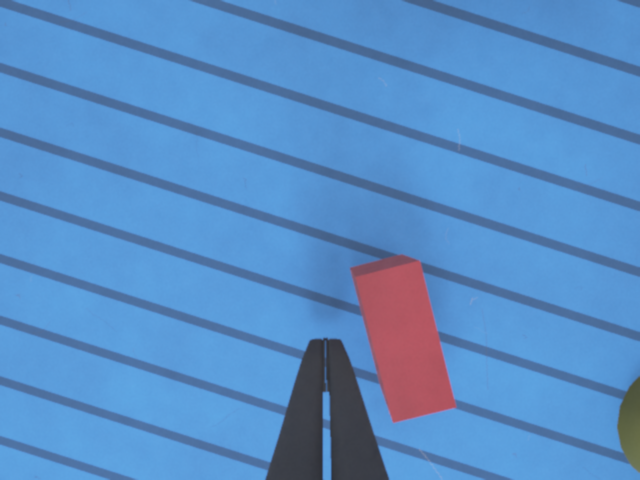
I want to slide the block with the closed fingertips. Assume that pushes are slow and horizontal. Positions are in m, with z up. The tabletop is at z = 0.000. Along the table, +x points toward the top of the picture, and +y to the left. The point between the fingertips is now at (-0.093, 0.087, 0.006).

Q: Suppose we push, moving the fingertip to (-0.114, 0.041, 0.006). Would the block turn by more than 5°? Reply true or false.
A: true

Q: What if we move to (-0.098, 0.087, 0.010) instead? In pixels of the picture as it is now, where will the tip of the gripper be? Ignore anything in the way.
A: (325, 355)
